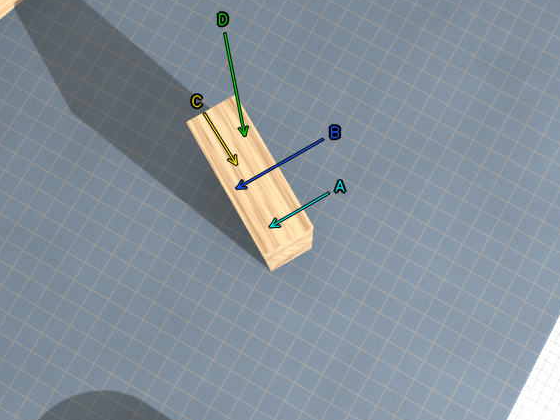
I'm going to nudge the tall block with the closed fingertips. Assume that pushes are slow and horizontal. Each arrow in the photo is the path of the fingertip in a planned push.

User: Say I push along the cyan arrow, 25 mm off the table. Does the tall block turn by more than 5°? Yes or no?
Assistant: Yes
